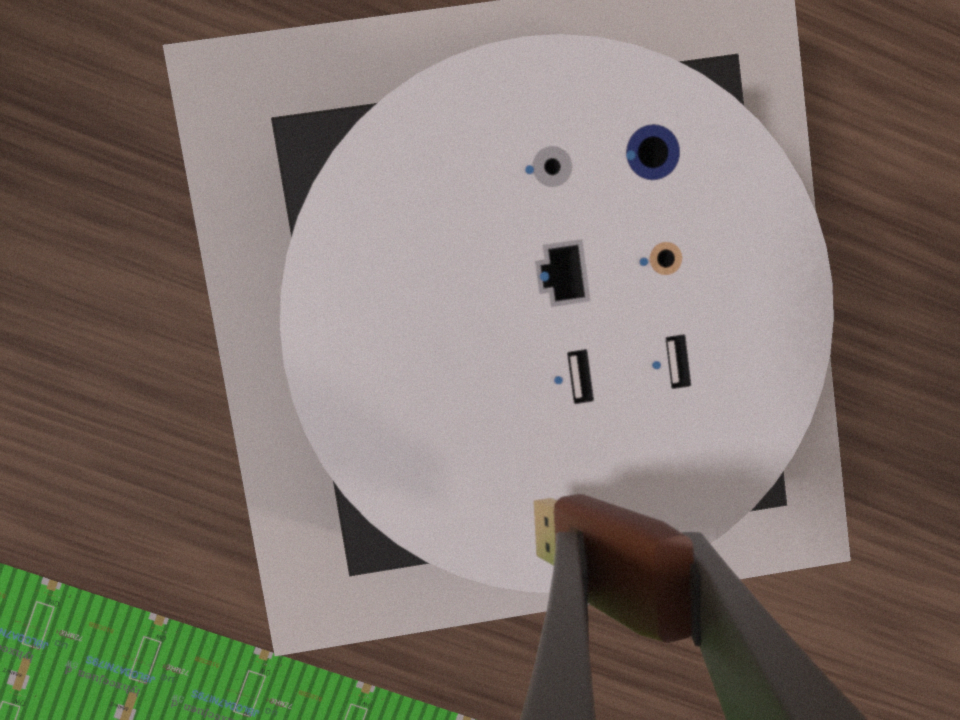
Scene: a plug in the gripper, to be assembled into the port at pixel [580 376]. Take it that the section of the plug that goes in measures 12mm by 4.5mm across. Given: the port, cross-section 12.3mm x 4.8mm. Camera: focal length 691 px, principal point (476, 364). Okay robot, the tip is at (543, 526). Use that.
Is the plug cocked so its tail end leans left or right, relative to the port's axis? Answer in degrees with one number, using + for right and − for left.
19
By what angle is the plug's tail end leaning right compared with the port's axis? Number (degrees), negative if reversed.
19
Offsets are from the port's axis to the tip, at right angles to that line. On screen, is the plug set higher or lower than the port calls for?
lower
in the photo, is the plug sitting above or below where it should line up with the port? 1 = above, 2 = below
2
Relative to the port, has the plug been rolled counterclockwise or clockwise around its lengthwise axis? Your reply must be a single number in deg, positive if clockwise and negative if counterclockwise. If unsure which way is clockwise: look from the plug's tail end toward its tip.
6
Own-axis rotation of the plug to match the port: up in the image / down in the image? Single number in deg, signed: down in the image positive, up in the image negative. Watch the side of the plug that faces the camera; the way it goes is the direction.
6
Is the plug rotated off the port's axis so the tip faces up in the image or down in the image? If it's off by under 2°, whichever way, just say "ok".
Down
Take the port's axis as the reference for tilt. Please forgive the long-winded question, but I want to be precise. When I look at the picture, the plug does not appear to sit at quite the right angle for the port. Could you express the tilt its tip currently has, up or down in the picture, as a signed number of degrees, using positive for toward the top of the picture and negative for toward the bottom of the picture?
-4°
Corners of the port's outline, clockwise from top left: (566, 351), (587, 348), (594, 401), (573, 404)
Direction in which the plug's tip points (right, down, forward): [-0.38, 0.00, 0.93]
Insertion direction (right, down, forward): [-0.05, -0.09, 0.99]
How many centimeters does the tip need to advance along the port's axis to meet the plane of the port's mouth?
Can't tell exactly when looking along the axis: probably 0.40 to 2.10 cm. A side view would settle it.
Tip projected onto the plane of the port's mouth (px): (534, 507)
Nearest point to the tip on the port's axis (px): (594, 383)
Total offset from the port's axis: 3.22 cm
